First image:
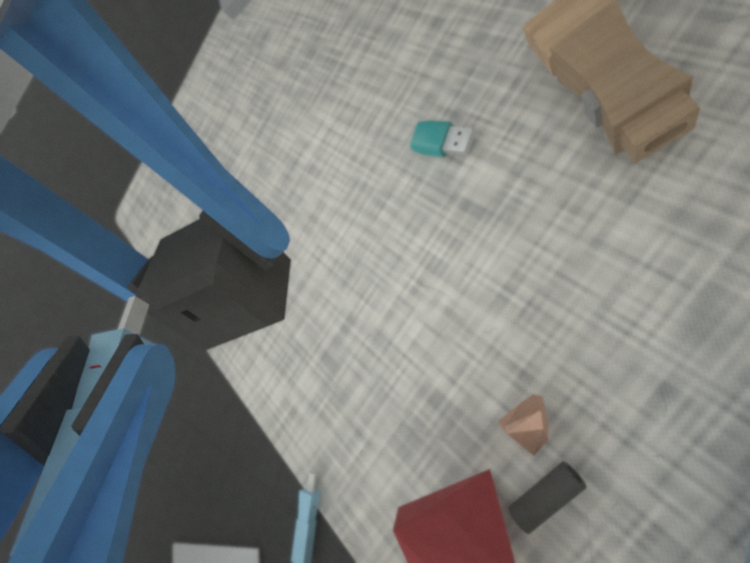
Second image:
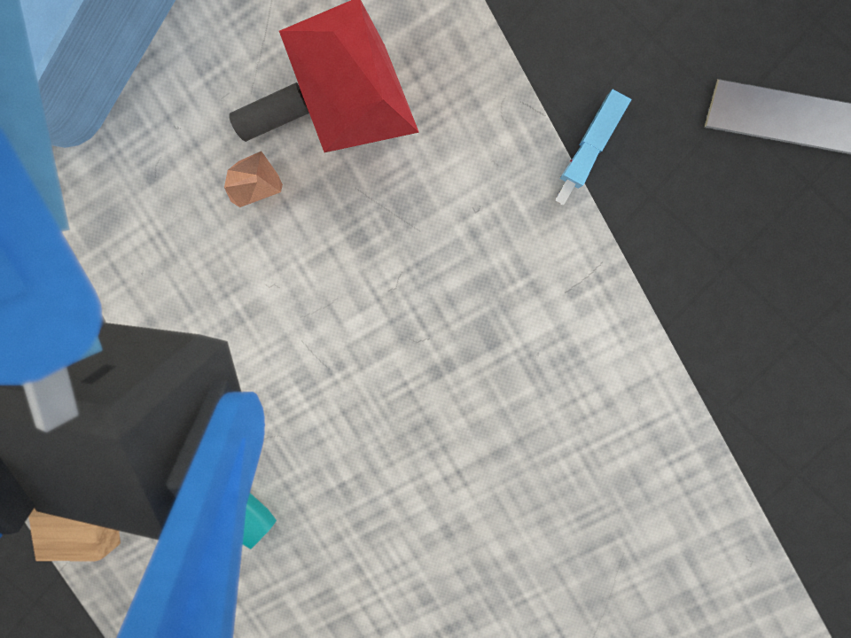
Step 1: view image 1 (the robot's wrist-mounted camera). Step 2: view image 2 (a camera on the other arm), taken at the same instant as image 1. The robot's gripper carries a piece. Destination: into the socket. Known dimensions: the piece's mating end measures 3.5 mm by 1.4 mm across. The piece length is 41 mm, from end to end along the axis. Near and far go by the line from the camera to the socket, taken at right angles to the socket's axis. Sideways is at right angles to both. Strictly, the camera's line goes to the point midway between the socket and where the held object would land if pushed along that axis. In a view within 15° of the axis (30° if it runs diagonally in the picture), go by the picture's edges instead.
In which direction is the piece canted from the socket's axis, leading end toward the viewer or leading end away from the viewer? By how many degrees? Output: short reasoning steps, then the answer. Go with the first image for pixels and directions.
If it were straight, the piece would be seen about 55° from end-on
It's seen about 63° from end-on
Its rear end leans 63 - 55 = 8° away from the viewer, so its leading end points toward the viewer
Answer: Toward, 8°

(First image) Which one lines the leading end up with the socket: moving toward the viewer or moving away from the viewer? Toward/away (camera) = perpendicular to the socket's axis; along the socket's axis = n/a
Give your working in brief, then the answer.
The first image: leading end at (139, 301), socket at (190, 315)
The second image: leading end at (58, 421), socket at (98, 373)
Let g be the gap along the axis, d the offset away from the first image's camera, and s the offset to the right in the first image
s ≈ -9.8 mm
In the first image it looks -0.6 mm out along the axis: 0.82 g + 0.57 d + 0.04 s = -0.6
In the second image it looks -5.3 mm across the axis (right is positive): 0.92 d + 0.4 s = -5.3
Solving: g = 0.8 mm, d = -1.5 mm
Answer: Away

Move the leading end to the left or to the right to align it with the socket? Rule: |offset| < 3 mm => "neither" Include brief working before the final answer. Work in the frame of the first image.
Leading end at (139, 301), socket at (190, 315)
Gap along the axis ≈ 0.7 mm
Pushed straight in, it lands at (140, 298)
Its miss has a component of 53.4 px to the left
Scale that way ≈ 5.44 px/mm
Offset = 53.4 / 5.44 = 9.8 mm
Answer: Right

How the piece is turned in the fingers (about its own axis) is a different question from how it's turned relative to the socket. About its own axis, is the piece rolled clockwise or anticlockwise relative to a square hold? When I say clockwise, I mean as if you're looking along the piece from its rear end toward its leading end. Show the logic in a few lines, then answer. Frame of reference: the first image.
Across its leading end, its midline runs from (132, 296) to (146, 305)
Square in the fingers, that would run from (134, 296) to (143, 305)
So it's rolled about 17° anticlockwise
Answer: Anticlockwise
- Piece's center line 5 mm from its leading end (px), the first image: (131, 323)
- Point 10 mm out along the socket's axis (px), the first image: (178, 357)
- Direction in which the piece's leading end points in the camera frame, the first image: [-0.02, -0.84, 0.55]
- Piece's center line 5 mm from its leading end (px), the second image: (47, 384)
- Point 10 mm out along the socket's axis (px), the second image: (67, 307)
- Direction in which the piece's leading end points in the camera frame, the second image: [-0.11, 0.90, 0.42]
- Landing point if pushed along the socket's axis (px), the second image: (60, 426)

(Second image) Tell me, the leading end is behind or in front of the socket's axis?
In front

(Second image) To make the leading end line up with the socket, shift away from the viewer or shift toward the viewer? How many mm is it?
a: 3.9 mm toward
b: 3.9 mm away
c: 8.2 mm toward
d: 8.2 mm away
d

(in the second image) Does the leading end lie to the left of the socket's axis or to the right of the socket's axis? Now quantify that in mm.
Left, 5.6 mm

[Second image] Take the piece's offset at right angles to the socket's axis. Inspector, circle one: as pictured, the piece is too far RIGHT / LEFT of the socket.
Left
